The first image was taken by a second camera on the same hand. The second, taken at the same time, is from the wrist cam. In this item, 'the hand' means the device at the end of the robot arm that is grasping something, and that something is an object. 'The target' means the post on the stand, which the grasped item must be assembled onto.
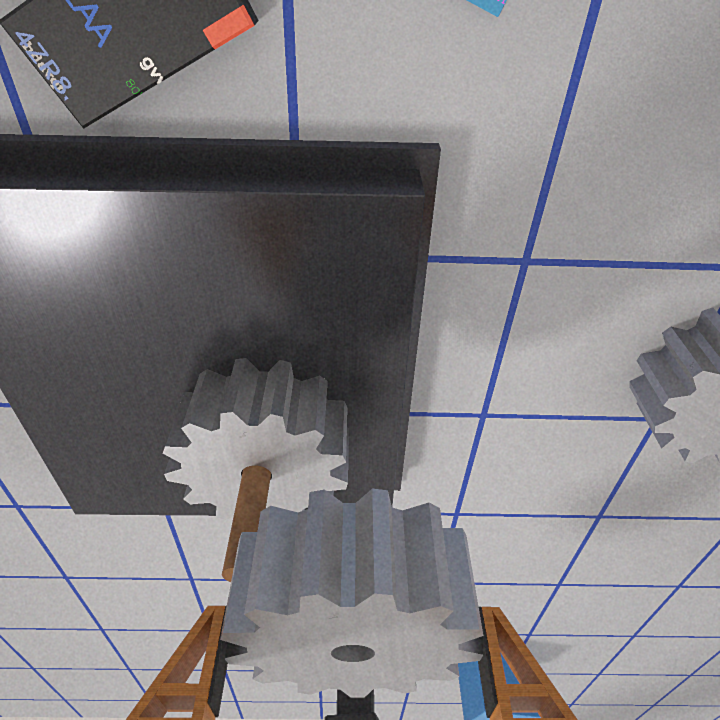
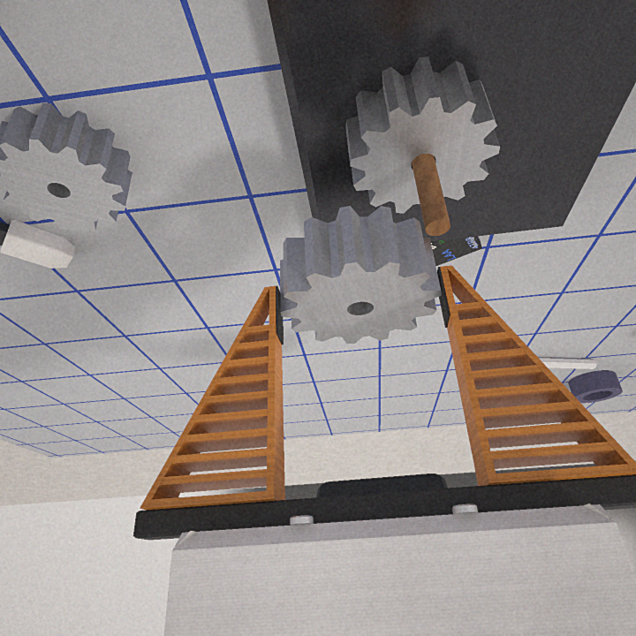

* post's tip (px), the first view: [238, 575]
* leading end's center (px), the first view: [353, 555]
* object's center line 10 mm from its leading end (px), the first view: [353, 605]
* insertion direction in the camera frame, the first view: [0.00, -0.65, 0.76]
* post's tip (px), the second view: [438, 228]
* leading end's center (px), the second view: [354, 257]
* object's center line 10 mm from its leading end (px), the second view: [357, 284]
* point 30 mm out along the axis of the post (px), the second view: [458, 319]
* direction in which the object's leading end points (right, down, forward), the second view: [-0.05, -0.87, 0.49]
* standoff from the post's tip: 0.1 mm
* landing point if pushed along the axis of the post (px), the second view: [354, 256]
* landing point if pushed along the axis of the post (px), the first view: [353, 554]
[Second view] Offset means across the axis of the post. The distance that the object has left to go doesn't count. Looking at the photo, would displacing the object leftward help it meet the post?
No
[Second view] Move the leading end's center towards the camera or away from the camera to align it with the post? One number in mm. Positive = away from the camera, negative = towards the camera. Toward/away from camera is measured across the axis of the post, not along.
-6.4
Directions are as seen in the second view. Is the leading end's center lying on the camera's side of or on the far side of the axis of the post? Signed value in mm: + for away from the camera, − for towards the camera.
6.4
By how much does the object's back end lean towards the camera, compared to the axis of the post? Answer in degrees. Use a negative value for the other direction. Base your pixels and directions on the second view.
0
